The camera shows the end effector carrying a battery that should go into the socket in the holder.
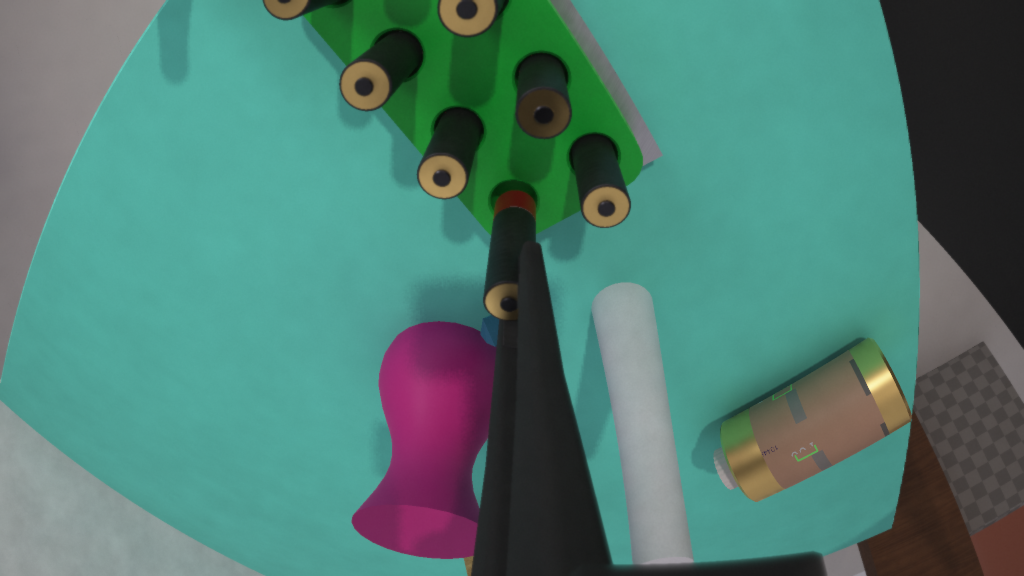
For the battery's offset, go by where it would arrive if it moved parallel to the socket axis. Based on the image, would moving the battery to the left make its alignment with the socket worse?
No
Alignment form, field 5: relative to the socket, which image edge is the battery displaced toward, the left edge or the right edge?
Right edge
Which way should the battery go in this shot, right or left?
It should go left.
